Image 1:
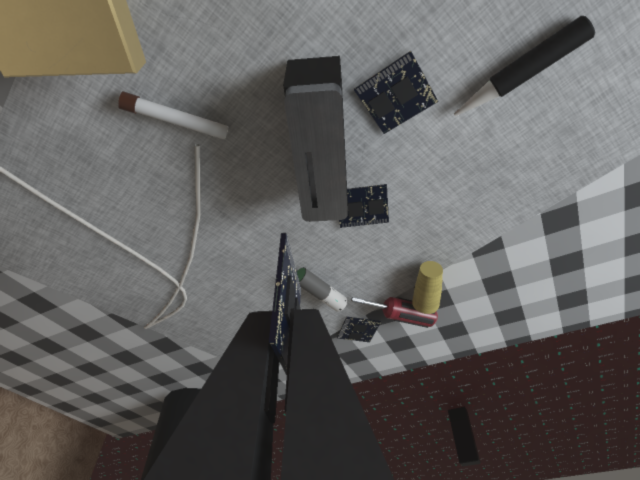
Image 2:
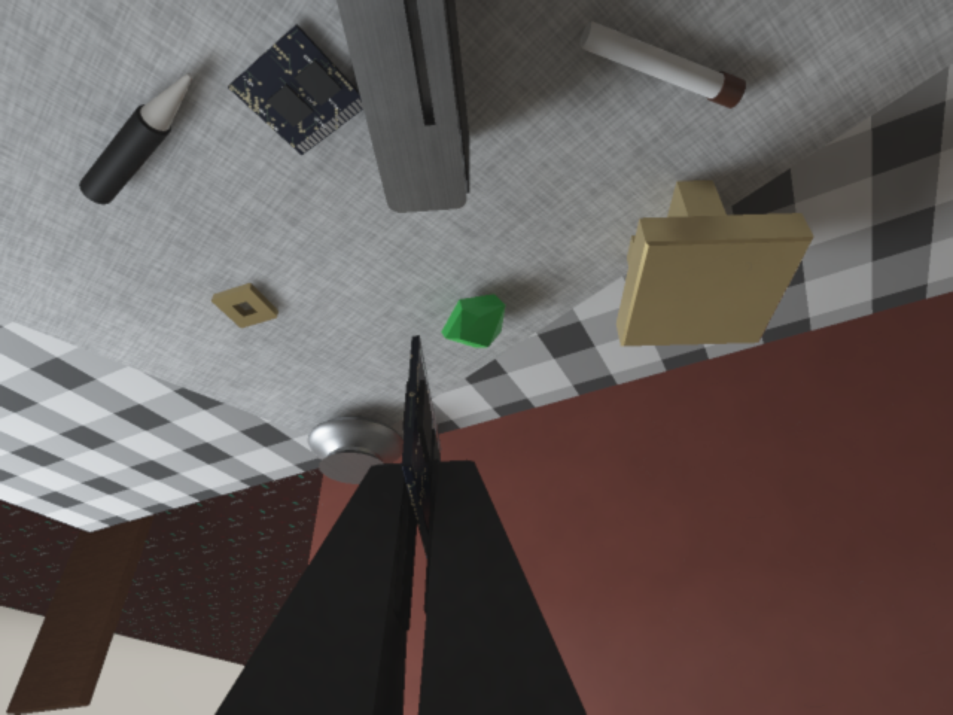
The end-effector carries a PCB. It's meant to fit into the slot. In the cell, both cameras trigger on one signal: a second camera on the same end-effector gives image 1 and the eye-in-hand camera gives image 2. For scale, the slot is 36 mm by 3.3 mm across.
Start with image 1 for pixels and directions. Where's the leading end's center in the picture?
(292, 263)
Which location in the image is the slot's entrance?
(311, 181)
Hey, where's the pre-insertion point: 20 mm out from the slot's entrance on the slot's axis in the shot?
(310, 205)
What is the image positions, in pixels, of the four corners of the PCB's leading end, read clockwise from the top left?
(280, 232), (286, 232), (301, 288), (296, 288)
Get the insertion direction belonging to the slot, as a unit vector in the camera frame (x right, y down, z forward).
[0.00, -0.69, 0.72]
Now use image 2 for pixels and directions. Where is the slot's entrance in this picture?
(420, 63)
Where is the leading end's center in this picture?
(427, 395)
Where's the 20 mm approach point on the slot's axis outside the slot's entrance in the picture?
(415, 104)
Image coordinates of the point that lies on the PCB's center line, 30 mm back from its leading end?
(422, 513)
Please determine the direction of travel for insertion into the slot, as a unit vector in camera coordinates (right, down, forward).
[-0.01, -0.79, 0.62]
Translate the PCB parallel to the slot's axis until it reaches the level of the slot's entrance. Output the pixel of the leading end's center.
(440, 161)
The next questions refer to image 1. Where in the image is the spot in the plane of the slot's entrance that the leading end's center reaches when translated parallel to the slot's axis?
(302, 129)
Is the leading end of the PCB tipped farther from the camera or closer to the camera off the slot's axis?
closer
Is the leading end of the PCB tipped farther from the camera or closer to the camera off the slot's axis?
closer
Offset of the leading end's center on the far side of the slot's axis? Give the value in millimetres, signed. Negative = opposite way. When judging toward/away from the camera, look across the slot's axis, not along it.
-29.7
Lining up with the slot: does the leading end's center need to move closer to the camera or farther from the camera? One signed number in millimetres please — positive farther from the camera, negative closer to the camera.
29.7
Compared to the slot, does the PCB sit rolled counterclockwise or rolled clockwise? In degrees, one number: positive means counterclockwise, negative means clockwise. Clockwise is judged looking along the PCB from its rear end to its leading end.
0
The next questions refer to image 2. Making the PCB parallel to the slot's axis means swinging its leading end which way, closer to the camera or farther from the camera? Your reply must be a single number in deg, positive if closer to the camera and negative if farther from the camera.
11
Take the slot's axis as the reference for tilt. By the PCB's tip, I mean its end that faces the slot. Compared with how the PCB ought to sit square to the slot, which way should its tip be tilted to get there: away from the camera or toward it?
Toward it
